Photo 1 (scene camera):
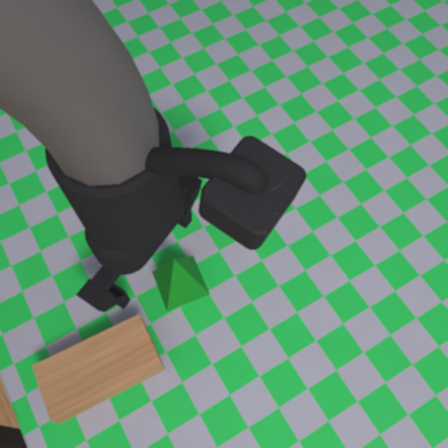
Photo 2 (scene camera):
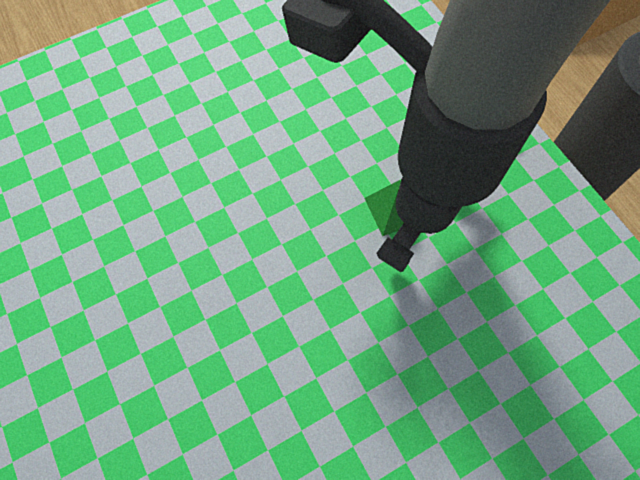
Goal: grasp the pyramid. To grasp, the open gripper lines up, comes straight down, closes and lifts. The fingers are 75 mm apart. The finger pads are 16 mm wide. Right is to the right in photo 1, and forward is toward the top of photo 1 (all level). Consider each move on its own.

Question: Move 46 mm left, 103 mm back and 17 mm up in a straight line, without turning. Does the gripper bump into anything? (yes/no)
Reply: yes

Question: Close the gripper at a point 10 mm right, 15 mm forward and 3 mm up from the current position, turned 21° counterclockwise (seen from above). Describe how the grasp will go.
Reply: A finger catches its edge, and pushes it aside.

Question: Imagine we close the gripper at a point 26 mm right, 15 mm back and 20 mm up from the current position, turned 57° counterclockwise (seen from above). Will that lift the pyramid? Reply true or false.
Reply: true
